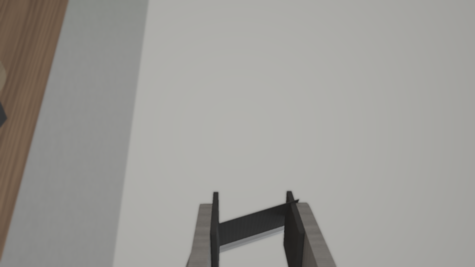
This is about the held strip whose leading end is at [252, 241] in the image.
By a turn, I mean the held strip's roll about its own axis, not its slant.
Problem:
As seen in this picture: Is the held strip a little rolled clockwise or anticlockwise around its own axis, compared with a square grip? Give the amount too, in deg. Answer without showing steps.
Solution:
17 degrees anticlockwise
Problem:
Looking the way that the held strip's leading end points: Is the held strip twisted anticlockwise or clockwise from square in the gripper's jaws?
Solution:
anticlockwise
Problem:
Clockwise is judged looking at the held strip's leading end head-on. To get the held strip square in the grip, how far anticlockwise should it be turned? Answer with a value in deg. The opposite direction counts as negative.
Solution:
17
